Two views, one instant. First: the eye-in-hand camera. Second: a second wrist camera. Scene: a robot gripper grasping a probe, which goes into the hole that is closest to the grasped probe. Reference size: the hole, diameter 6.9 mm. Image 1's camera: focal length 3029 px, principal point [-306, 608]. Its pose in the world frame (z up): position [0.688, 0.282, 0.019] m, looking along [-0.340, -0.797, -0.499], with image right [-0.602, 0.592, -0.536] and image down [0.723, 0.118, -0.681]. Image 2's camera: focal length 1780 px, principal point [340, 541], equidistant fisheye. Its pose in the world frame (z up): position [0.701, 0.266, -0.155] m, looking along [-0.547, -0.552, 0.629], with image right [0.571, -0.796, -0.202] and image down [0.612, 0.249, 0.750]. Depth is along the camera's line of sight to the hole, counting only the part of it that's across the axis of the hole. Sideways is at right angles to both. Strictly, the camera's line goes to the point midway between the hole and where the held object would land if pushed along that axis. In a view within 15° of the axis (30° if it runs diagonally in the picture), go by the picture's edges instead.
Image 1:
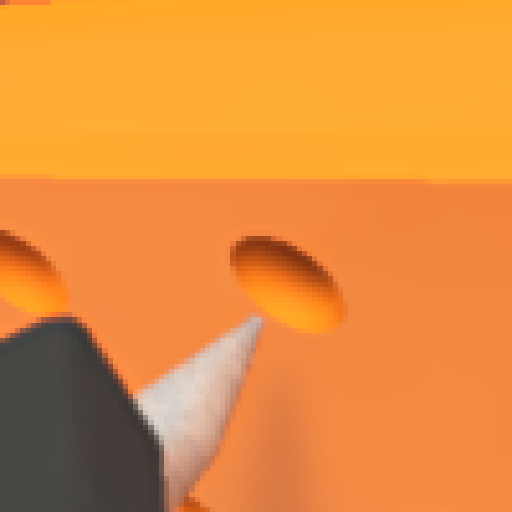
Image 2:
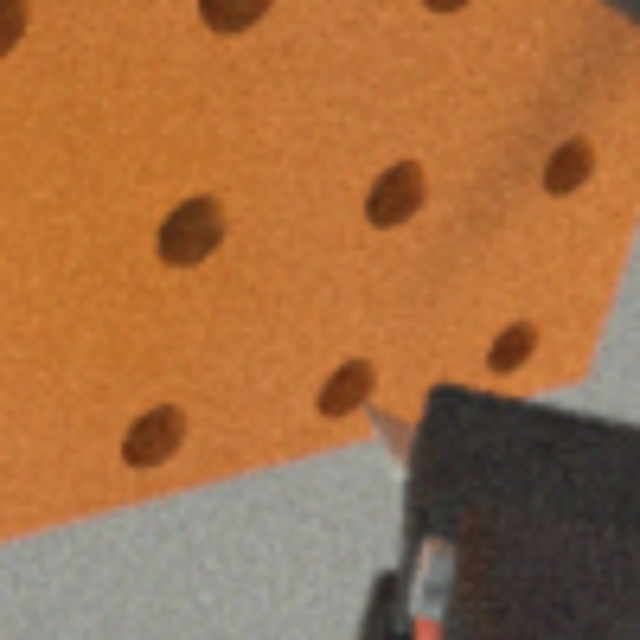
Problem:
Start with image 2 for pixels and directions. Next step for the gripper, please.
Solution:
It's lined up and straight, so guide it straight in.
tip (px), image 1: [258, 321]
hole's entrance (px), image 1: [287, 284]
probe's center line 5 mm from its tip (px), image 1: [204, 389]
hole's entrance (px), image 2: [348, 388]
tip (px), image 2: [365, 405]
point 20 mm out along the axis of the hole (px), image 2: [483, 522]
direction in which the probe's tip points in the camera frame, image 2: [-0.57, -0.61, 0.55]
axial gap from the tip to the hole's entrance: 3 mm
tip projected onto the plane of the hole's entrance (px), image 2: [348, 388]
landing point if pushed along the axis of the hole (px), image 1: [287, 284]
